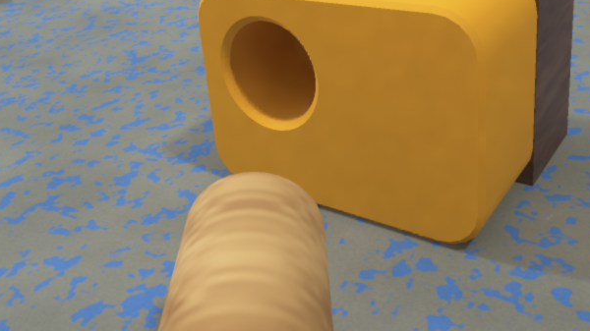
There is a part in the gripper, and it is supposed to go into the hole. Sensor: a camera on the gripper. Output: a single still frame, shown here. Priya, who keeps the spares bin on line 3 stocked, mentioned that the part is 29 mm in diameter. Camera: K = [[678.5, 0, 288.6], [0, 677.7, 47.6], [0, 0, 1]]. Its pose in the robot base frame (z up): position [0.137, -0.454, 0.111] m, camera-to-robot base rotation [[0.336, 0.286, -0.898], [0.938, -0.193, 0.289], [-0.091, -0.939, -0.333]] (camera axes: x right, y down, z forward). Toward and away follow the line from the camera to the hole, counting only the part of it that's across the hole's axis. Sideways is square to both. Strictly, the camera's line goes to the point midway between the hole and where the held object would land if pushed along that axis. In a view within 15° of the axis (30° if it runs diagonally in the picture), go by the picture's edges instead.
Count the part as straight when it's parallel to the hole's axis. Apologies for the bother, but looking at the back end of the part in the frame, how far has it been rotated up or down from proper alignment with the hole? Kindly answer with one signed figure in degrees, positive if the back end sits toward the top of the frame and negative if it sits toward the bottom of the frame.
-20°
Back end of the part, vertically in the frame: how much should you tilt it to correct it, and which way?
20°, up
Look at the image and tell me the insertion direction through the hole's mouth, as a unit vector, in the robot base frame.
[-0.57, 0.82, 0.00]
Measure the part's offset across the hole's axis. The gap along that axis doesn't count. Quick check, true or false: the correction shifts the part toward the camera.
False
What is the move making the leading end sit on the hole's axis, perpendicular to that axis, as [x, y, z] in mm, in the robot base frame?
[-26.4, -18.3, 11.8]
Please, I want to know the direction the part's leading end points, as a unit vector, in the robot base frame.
[-0.94, 0.33, -0.02]
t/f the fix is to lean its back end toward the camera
false
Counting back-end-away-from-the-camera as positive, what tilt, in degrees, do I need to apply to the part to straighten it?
30 degrees
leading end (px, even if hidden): (255, 228)
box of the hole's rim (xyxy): [225, 22, 311, 123]
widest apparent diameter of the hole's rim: 108 px
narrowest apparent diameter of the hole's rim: 77 px
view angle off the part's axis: 33°
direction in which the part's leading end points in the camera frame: [0.00, -0.31, 0.95]
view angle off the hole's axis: 44°
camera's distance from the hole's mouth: 19.3 cm
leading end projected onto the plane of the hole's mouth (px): (367, 134)
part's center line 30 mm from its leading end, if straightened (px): (151, 316)
